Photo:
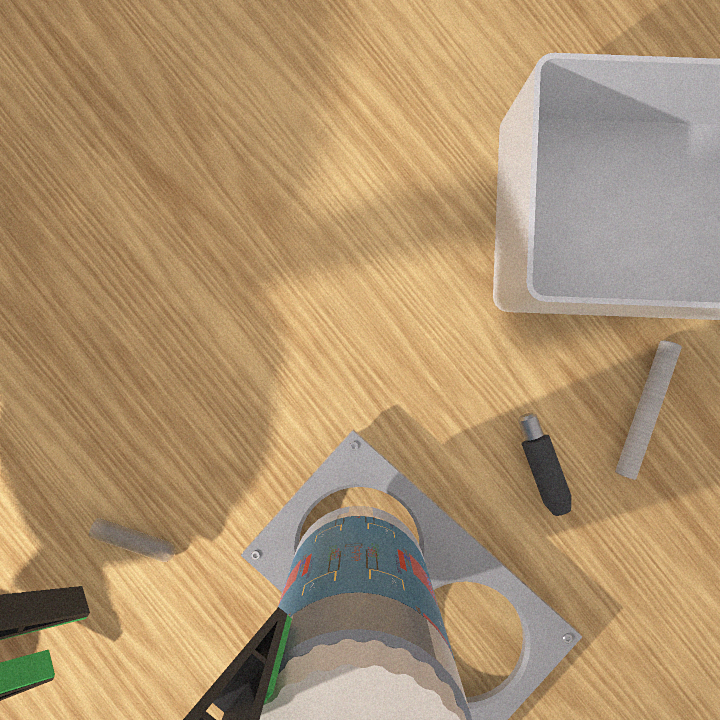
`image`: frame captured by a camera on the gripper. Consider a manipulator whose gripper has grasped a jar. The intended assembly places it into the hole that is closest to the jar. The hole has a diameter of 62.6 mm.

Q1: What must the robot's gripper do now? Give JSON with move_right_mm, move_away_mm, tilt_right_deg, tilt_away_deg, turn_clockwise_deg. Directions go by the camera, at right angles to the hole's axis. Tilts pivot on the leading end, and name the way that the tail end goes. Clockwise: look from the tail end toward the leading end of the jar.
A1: {"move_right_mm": 0.0, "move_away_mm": 0.4, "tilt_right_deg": 0, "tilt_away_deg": 0, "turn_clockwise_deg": 0}
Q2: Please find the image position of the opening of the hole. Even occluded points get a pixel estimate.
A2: [359, 548]
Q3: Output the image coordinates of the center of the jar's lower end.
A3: [358, 570]
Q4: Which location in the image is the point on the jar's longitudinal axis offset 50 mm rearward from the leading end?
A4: [358, 619]
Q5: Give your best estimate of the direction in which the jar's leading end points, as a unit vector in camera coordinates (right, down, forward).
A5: [0.00, 0.00, 1.00]
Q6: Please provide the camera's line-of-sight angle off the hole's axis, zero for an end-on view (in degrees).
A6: 18°
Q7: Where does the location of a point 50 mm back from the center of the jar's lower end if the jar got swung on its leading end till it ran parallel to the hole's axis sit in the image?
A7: [358, 619]
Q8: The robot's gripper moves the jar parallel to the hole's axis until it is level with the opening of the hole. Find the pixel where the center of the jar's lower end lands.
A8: [359, 548]
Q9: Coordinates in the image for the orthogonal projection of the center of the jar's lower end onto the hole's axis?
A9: [358, 571]
